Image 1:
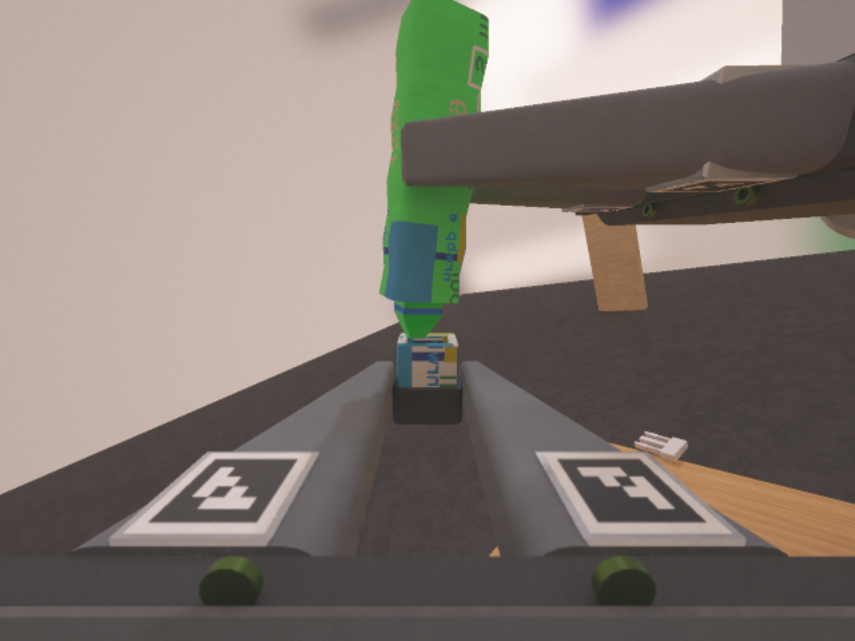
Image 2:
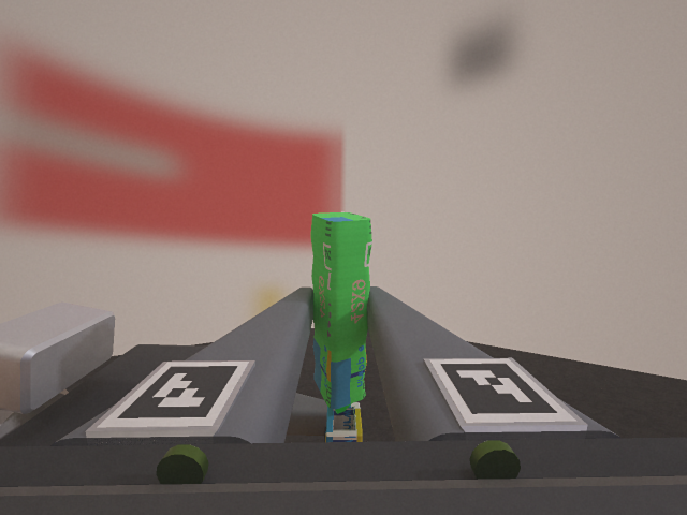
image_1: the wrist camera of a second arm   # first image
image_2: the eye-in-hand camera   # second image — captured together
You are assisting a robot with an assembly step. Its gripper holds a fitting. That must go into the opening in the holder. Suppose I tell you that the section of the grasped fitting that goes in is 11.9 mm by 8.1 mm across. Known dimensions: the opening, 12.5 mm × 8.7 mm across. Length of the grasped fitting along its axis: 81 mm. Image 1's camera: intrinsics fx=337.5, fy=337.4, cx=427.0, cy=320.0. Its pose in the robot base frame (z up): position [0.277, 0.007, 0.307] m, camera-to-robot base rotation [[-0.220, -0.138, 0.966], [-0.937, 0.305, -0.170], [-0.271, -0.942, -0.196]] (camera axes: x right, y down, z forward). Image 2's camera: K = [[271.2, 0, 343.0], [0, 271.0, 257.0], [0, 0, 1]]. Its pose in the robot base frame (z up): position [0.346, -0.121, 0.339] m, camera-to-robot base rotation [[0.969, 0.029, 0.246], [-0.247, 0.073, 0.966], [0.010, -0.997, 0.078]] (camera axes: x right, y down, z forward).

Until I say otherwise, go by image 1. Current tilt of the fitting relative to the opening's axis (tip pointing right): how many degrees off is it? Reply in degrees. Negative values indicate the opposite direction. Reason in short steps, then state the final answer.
Tip at (415, 336)
50 mm back along its center line: (432, 155)
If it were straight, that would be at (413, 153)
The difference has a component of 18.3 px right
At about 3.78 px/mm, that's 18.3 / 3.78 = 4.8 mm
Its back end leans asin(4.8 / 50) = 6° that way, so its tip points left
Answer: -6

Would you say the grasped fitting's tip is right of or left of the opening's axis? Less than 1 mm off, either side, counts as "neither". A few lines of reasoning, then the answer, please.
Tip at (415, 336), opening at (427, 338)
Gap along the axis ≈ 1.2 mm
Pushed straight in, it lands at (415, 340)
Its miss has a component of 12.1 px left
Scale that way ≈ 3.33 px/mm
Offset = 12.1 / 3.33 = 3.6 mm
Answer: left

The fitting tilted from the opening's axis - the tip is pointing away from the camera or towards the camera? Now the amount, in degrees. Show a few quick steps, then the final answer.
If it were straight, the fitting would be seen about 75° from end-on
It's seen about 75° from end-on
Its back end leans 75 - 75 = 0°
Answer: 0 degrees

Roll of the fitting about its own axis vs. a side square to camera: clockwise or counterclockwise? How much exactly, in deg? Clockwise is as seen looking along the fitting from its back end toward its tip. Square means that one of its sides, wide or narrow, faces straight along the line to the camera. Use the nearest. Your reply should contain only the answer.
counterclockwise, 24 degrees

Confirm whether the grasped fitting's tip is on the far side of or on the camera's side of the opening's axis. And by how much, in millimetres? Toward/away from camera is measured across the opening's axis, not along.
camera's side, 2.2 mm

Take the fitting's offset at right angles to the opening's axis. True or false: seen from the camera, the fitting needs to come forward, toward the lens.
False

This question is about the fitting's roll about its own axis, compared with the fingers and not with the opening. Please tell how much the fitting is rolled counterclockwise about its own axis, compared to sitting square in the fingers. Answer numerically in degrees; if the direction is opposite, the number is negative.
24

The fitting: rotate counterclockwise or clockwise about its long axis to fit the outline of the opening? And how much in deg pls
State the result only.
clockwise, 24 degrees
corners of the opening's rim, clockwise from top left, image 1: (407, 334), (447, 334), (449, 342), (405, 342)
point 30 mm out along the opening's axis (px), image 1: (427, 236)
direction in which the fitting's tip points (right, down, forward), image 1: [-0.10, 0.97, 0.21]
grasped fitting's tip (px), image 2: (338, 408)
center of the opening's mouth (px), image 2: (343, 417)
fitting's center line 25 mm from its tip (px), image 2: (338, 357)
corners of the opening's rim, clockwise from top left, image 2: (333, 406), (353, 406), (355, 429), (332, 430)
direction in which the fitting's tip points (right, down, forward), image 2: [-0.01, 0.96, 0.29]
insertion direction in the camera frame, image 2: [0.00, 0.98, 0.20]
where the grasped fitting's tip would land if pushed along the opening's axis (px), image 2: (338, 410)
